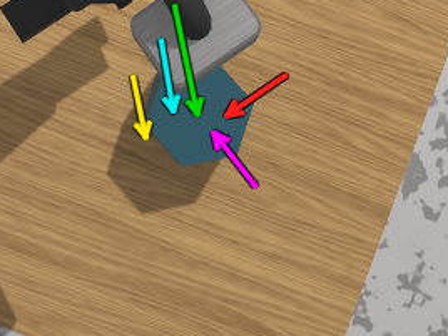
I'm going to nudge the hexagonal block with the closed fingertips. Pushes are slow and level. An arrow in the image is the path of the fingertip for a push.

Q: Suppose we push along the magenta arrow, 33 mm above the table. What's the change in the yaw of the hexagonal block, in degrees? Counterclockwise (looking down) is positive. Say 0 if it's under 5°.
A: 0
